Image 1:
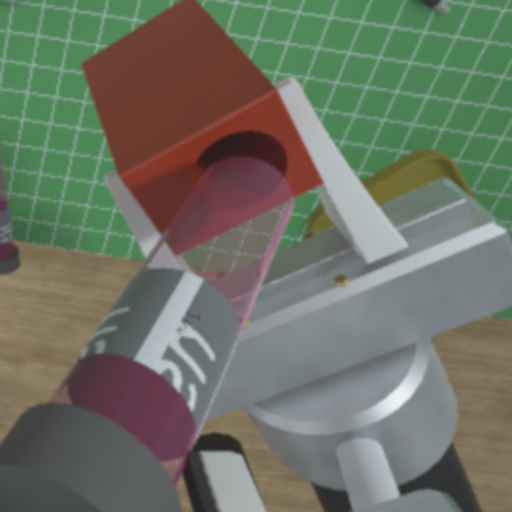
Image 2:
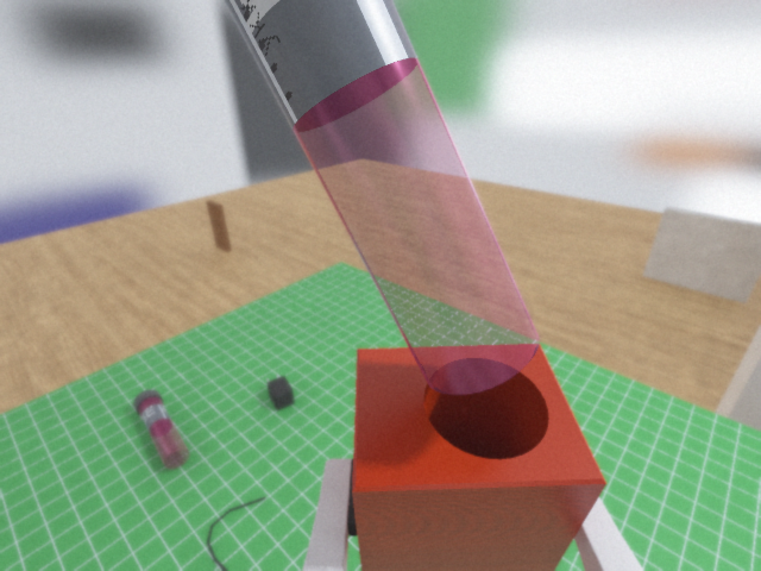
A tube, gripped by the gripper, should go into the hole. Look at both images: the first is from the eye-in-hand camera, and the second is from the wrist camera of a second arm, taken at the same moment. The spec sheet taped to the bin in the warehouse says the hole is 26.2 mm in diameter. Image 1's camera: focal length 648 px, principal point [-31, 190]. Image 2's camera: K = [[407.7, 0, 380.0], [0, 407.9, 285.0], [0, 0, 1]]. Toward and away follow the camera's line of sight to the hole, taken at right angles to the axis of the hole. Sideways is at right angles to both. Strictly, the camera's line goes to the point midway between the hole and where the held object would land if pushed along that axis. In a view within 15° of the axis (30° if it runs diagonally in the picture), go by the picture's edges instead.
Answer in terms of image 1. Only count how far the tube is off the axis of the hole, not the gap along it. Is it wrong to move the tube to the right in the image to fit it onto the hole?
No

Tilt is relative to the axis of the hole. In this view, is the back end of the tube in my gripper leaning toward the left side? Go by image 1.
Yes

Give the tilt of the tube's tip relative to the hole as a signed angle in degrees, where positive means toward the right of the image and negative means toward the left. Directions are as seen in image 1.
+25°

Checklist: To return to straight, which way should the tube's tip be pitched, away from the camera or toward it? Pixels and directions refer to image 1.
The tip should be pitched 22° toward the camera.

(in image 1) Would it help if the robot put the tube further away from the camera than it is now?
Yes

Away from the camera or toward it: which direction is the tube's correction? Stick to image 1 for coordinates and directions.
Away from the camera.

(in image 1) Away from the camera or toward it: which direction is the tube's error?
Toward the camera.
